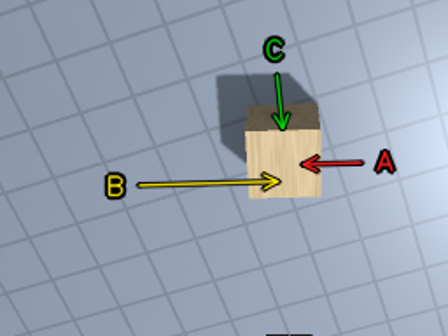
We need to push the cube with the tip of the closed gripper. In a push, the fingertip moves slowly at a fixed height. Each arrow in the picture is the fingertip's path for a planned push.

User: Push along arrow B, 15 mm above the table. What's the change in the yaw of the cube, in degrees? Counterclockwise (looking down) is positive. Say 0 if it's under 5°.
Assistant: 28
